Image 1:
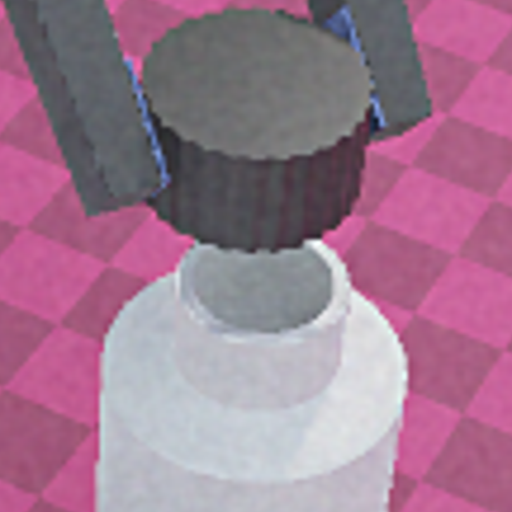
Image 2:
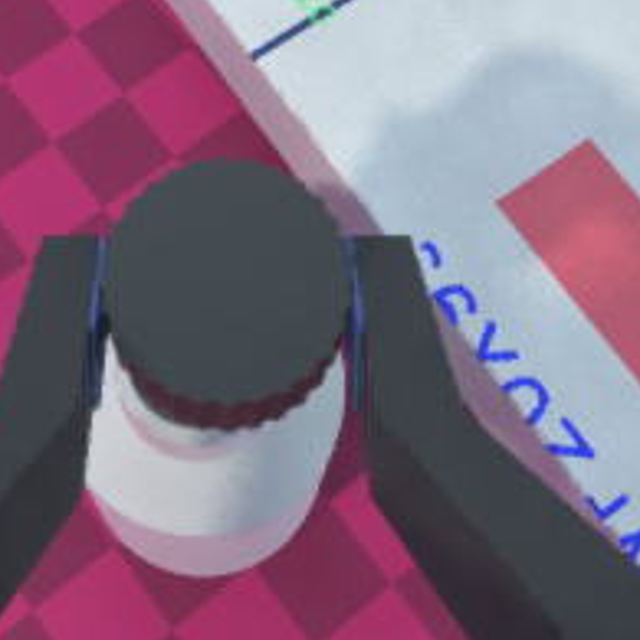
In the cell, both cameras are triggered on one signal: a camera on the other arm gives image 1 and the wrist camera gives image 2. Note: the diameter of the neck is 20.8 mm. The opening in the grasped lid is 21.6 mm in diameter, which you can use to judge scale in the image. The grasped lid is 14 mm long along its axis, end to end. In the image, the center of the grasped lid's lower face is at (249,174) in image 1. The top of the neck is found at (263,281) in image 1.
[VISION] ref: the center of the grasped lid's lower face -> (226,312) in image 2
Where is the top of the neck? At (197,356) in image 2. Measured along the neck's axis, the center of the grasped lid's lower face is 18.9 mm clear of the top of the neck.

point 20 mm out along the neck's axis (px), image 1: (275,158)
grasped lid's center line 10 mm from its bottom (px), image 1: (254,108)
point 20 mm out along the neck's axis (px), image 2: (194,313)
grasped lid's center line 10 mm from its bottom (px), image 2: (226,287)
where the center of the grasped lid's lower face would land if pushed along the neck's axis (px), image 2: (226,353)
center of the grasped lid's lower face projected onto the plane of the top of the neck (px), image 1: (238,290)

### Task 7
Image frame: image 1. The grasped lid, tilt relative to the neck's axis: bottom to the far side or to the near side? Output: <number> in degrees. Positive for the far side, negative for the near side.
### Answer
0

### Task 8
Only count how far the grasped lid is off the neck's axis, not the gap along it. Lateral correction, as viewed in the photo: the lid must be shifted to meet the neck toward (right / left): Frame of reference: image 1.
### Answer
Right

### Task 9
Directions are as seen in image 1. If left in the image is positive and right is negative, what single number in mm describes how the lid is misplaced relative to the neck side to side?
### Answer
+2.8 mm

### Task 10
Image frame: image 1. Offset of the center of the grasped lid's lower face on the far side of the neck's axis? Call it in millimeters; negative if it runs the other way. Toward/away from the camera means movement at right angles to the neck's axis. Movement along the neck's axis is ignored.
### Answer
-2.0

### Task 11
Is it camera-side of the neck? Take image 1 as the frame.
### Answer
Yes.
